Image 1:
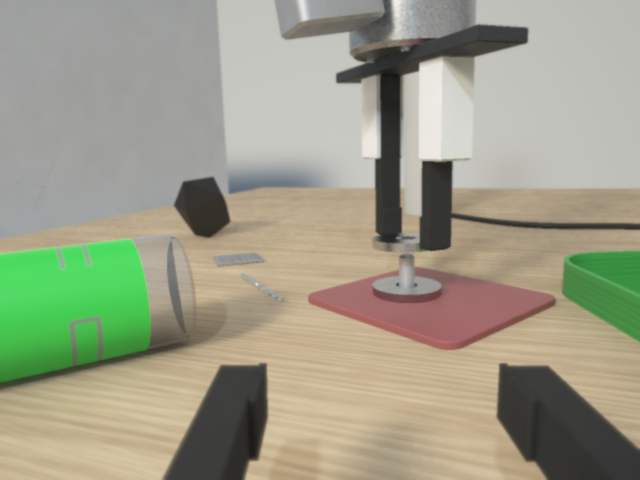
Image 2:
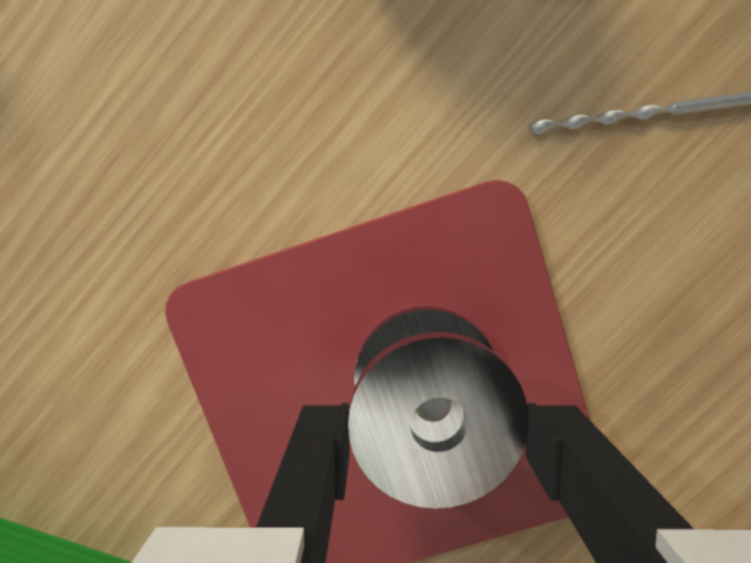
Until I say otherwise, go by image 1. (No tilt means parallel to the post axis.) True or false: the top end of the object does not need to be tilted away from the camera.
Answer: True
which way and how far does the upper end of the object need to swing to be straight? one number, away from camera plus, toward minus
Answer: -2°
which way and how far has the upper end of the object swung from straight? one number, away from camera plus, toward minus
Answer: +2°
